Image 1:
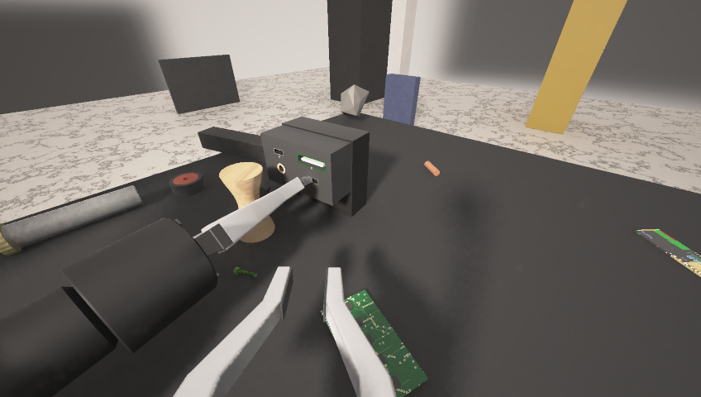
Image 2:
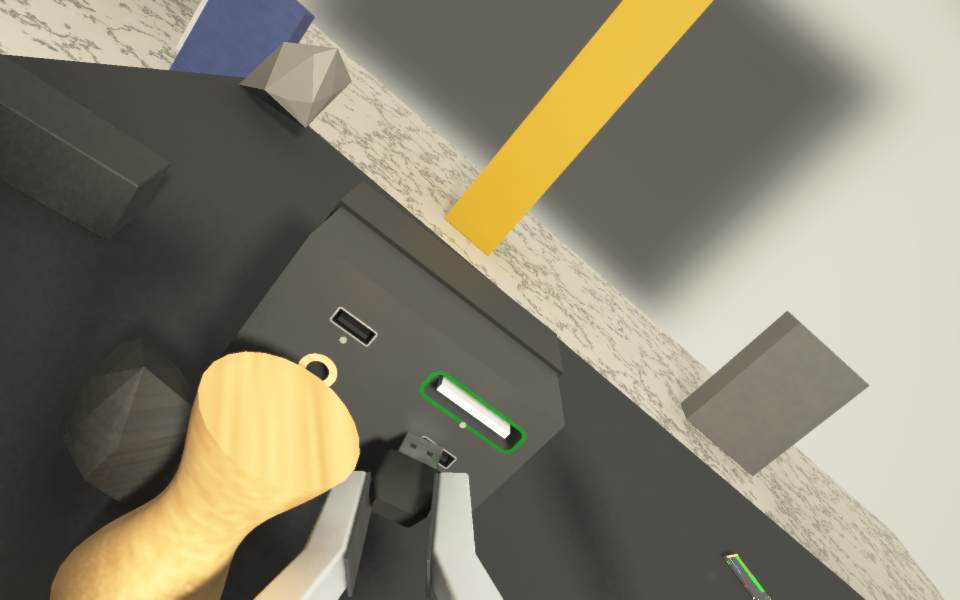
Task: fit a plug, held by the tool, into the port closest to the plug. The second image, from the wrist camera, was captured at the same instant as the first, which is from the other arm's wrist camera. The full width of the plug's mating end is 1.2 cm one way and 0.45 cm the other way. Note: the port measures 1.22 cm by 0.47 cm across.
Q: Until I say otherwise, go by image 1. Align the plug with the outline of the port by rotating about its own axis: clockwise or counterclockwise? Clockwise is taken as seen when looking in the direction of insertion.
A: clockwise
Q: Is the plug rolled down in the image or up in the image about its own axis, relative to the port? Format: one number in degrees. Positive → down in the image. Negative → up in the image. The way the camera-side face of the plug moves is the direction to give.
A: -16
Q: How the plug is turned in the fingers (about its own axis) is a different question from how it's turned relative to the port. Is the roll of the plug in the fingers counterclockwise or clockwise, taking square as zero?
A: clockwise
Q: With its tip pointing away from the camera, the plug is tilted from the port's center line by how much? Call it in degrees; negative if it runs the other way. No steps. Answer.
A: -6
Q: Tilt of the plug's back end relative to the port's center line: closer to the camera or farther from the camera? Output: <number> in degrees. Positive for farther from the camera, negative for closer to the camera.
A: +6
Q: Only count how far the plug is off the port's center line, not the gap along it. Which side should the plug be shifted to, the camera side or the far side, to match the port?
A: The camera side, 3.4 mm.
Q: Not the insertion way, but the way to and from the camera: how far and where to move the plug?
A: 3.4 mm closer to the camera
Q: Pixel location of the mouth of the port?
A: [312, 180]
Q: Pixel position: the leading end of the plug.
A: [308, 178]
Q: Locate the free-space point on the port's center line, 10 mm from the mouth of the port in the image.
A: [305, 184]
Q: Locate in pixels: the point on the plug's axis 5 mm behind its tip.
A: [304, 181]
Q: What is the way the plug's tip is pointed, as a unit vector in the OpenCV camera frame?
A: [0.66, -0.44, 0.60]
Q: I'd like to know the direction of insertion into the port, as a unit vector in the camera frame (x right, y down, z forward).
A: [0.57, -0.45, 0.68]
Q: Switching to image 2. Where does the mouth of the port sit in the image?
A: [435, 452]
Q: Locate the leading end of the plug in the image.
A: [423, 444]
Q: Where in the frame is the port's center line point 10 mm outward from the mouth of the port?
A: [431, 473]
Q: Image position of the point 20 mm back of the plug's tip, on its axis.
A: [405, 485]
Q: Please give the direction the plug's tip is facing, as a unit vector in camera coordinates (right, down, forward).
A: [0.15, -0.34, 0.93]
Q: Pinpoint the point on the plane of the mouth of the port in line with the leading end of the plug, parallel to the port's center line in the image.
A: [423, 443]
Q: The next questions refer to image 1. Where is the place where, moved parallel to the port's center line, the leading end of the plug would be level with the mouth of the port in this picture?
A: [309, 178]
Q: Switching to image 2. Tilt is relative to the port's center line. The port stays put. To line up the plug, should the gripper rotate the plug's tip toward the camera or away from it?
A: Rotate the tip 2° toward the camera.
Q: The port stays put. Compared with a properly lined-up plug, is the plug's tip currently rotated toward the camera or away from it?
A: The tip is rotated 2° away from the camera.
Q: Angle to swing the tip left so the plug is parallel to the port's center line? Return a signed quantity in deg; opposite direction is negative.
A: +7
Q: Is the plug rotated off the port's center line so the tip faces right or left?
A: right
